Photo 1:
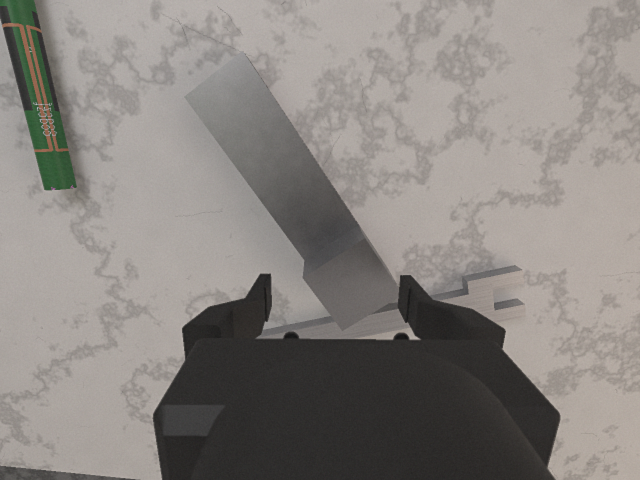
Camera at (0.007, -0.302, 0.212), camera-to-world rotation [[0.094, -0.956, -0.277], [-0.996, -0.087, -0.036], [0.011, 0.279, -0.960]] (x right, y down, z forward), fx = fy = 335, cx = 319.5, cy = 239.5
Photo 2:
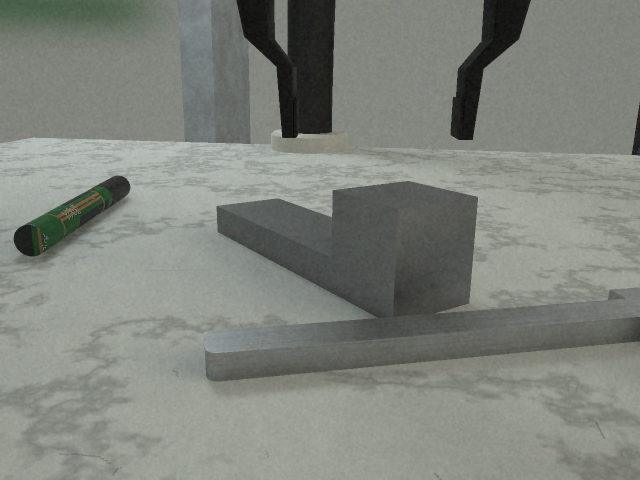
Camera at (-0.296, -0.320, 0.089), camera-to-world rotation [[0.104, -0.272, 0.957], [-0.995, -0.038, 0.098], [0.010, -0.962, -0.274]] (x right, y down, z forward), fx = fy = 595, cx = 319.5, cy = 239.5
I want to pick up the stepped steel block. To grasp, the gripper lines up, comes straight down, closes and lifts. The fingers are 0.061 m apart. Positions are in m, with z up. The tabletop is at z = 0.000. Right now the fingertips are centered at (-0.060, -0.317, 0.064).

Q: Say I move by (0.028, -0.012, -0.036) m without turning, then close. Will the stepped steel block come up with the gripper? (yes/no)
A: no

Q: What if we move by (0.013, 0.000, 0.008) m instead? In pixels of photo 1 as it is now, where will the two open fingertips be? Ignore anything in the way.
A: (270, 272) and (407, 273)

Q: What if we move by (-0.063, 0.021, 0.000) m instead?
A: (224, 395) and (340, 396)

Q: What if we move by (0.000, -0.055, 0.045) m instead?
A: (409, 355) and (579, 357)
